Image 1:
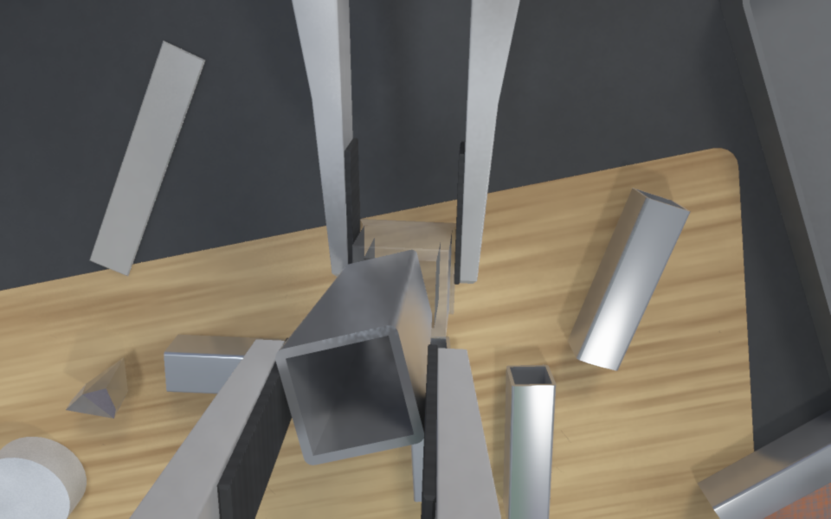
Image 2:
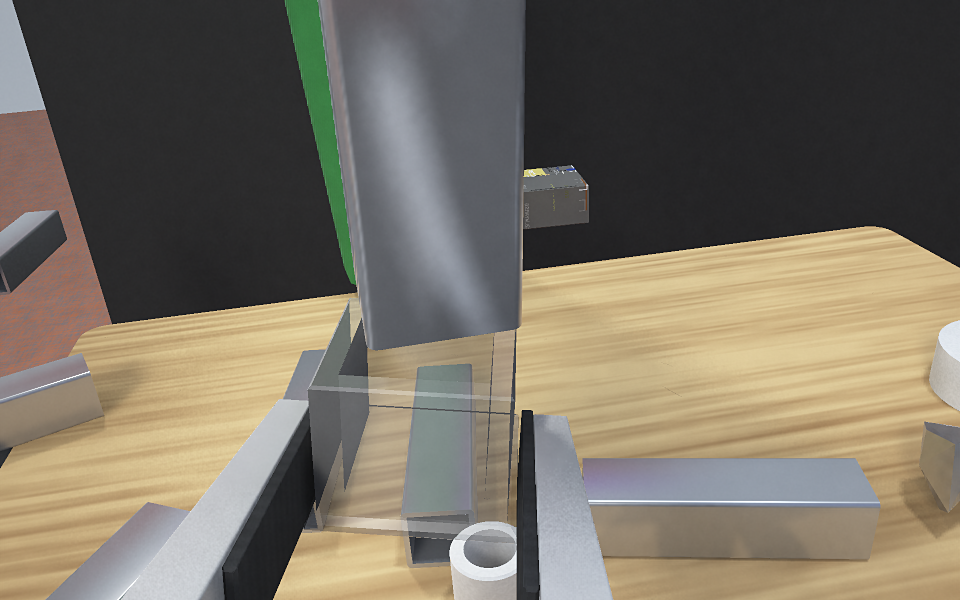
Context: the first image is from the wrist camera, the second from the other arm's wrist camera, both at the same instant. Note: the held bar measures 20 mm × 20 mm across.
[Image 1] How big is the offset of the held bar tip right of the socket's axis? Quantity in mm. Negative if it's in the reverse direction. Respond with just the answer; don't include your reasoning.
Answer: -2.9
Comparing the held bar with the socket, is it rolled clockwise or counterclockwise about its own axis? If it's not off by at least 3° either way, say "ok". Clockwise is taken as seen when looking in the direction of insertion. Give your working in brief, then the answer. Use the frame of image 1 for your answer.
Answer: Across its tip, its midline runs from [352, 300] to [424, 284]
Matched to the socket, that would run from [351, 291] to [425, 294]
So it's rolled about 15° counterclockwise
Final answer: counterclockwise
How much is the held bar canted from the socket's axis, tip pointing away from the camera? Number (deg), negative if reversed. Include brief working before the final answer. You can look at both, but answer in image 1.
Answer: Tip at [388, 292]
50 mm back along its center line: [368, 348]
If it were straight, that would be at [355, 384]
The difference has a component of 37.0 px toward the camera
At about 4.46 px/mm, that's 37.0 / 4.46 = 8.3 mm
Its back end leans asin(8.3 / 50) = 10° that way, so its tip points away from the camera
Final answer: 10
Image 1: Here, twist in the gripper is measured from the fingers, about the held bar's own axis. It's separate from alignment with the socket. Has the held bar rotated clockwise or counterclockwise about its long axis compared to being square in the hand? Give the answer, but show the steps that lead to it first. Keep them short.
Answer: Across its tip, its midline runs from [352, 300] to [424, 284]
Square in the fingers, that would run from [351, 290] to [425, 294]
So it's rolled about 16° counterclockwise
Final answer: counterclockwise
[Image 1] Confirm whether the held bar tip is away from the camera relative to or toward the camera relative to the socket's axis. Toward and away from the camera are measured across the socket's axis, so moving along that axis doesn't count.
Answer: toward
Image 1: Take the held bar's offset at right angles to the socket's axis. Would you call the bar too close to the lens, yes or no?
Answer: Yes
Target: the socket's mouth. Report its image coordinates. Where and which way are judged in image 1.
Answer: [399, 293]
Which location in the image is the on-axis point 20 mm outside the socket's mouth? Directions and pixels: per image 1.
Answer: [390, 322]
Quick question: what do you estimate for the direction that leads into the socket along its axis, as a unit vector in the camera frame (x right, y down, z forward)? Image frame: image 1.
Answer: [0.10, -0.32, 0.94]
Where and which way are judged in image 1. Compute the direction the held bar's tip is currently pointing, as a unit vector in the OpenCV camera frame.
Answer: [0.04, -0.17, 0.98]
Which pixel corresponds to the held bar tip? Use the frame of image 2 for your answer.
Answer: [433, 295]
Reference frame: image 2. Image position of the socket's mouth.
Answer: [423, 342]
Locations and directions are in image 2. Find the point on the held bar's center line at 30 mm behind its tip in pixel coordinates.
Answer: [419, 78]
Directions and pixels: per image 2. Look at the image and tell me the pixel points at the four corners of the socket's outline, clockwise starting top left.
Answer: [366, 306], [495, 314], [490, 383], [338, 374]
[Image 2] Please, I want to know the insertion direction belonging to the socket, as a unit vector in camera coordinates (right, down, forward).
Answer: [-0.04, 0.90, 0.44]
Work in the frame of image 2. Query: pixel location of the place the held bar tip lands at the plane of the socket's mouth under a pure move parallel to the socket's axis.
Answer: [433, 356]
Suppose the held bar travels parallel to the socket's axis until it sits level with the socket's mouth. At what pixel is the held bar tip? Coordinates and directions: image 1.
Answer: [392, 280]
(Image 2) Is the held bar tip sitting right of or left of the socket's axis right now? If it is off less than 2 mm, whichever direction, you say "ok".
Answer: ok
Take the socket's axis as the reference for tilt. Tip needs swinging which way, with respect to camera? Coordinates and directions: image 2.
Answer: Toward the camera.
